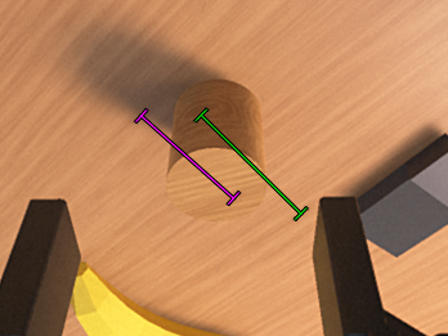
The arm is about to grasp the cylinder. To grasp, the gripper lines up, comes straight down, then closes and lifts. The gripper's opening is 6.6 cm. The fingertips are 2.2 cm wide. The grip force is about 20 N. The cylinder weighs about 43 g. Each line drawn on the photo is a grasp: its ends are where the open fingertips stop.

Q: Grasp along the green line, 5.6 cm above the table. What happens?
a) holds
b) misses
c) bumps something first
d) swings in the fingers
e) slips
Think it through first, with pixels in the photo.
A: Open fingertips: (201, 115) and (300, 213)
Way in: clear.
Between the pads: nothing. They close 0.6 cm short of it.
Answer: b
